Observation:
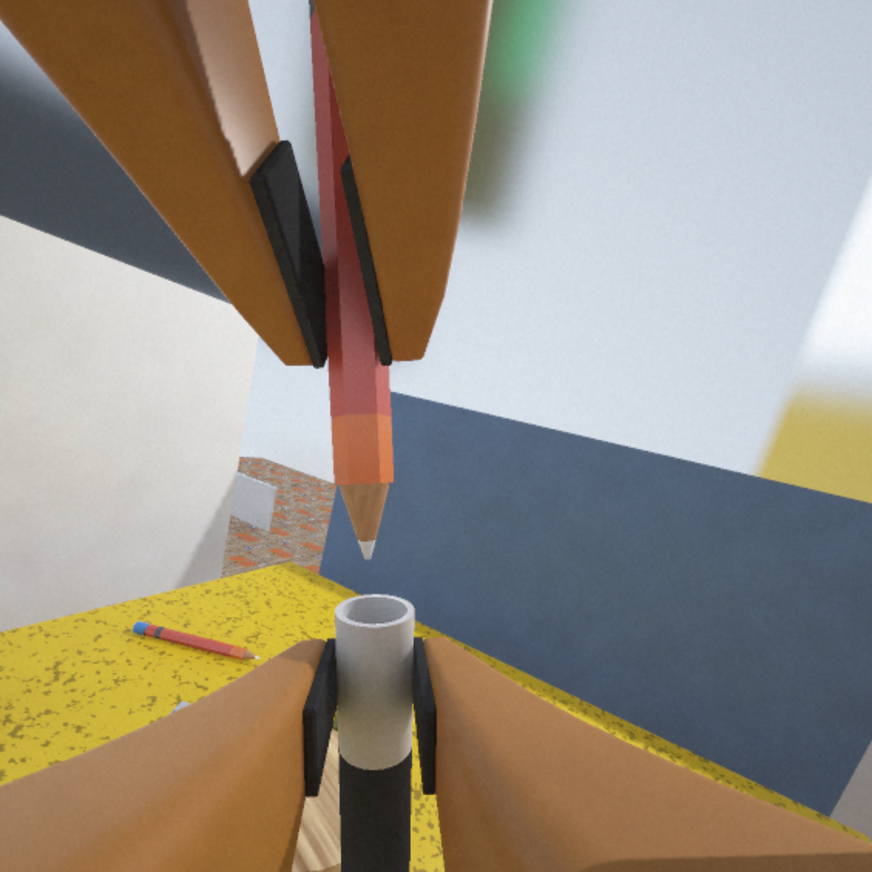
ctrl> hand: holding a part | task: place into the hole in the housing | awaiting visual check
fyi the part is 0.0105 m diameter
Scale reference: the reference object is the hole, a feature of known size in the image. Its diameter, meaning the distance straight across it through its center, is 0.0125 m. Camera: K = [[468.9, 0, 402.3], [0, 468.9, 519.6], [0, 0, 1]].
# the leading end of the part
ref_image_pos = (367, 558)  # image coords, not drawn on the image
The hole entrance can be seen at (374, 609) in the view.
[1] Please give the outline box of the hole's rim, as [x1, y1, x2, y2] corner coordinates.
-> [342, 596, 407, 623]
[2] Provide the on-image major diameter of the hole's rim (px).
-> 65 px
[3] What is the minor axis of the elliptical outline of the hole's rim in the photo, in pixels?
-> 27 px
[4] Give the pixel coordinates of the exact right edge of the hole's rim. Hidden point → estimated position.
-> (407, 608)
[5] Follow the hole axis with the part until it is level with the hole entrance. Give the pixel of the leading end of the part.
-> (368, 616)
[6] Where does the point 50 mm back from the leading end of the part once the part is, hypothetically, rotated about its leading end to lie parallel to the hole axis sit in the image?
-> (365, 250)
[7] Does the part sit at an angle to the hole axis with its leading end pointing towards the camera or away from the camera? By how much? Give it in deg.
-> towards, 8 deg
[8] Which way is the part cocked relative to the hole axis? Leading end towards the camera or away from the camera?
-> towards
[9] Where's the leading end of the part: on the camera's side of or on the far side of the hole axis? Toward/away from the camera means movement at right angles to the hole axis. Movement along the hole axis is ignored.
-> camera's side
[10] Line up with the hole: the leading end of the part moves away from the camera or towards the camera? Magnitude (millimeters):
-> away, 3.1 mm
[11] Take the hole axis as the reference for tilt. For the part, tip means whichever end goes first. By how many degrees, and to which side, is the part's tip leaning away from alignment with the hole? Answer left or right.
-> 2 degrees, right
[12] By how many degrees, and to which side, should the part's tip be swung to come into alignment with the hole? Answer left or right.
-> 2 degrees, left
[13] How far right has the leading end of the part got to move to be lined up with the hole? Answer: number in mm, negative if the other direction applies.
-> 1.2
